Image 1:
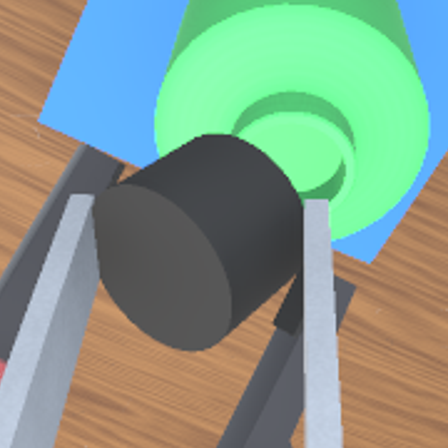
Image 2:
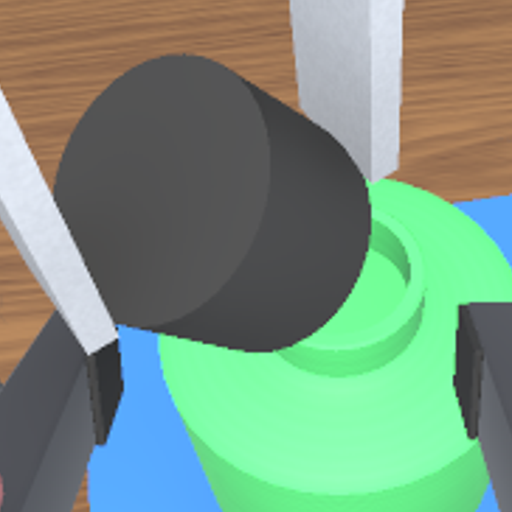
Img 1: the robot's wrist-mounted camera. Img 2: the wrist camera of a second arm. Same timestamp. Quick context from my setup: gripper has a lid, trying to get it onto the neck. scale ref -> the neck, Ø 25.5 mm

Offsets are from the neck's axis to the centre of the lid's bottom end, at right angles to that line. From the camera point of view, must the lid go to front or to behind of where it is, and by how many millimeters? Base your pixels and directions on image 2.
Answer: To behind, 3.7 mm
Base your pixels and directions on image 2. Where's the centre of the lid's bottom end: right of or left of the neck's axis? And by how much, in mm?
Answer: Left, 8.9 mm
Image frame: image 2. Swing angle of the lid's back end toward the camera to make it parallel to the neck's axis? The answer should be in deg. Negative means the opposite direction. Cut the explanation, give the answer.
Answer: -15
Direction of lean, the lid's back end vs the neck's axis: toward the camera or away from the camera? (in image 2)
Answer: Toward
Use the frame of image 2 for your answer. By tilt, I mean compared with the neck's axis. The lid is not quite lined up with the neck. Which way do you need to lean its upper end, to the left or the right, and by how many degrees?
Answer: To the right, 30°
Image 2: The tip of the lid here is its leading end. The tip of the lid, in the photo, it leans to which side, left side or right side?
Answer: right
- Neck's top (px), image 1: (291, 171)
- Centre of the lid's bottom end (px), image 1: (237, 212)
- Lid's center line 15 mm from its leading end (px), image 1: (183, 250)
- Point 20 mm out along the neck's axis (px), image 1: (291, 231)
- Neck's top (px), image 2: (337, 270)
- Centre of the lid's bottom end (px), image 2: (266, 235)
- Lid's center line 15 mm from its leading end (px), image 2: (194, 205)
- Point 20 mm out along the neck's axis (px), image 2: (332, 185)
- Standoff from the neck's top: 16.0 mm
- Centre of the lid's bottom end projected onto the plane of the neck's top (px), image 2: (278, 299)
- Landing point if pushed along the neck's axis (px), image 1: (241, 165)
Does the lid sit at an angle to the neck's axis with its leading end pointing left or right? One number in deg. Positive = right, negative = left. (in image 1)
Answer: 33
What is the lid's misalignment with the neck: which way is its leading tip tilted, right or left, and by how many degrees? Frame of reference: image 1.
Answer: Right, 33 degrees
